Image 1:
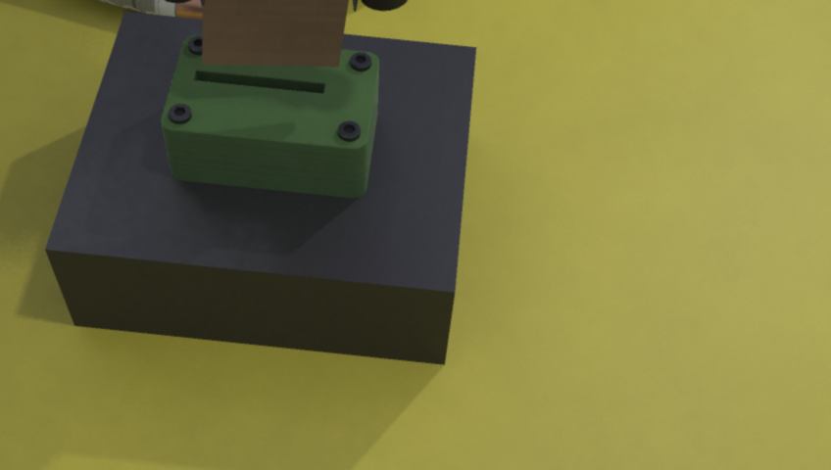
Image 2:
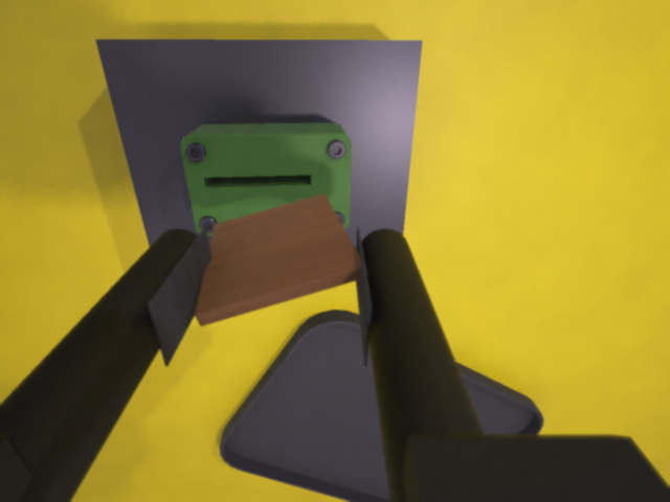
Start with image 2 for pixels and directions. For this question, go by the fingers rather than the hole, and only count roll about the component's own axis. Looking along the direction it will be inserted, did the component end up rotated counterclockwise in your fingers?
Yes
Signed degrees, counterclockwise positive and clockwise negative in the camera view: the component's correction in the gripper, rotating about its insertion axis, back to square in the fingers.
-12.3°
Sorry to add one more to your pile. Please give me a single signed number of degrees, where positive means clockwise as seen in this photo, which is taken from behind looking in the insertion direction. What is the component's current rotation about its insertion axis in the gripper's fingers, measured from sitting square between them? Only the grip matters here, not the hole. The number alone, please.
-12.3
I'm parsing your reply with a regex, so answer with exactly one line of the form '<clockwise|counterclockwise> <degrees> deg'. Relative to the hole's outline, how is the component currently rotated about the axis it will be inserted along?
counterclockwise 12.2 deg
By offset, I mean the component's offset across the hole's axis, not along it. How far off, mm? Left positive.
-7.0 mm
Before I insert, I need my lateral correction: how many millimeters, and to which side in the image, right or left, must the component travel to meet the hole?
7.0 mm, left
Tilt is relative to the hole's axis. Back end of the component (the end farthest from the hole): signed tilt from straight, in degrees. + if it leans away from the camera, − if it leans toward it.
-2.2°
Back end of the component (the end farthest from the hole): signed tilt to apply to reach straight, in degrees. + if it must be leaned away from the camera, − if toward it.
2.2°
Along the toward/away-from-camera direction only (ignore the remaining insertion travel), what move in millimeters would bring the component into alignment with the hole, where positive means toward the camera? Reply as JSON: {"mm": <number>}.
{"mm": 4.4}
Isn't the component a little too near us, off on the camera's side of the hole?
No
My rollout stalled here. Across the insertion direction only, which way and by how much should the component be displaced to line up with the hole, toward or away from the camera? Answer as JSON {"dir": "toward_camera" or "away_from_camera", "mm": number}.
{"dir": "toward_camera", "mm": 4.4}
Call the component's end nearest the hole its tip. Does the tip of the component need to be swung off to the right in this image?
Yes.
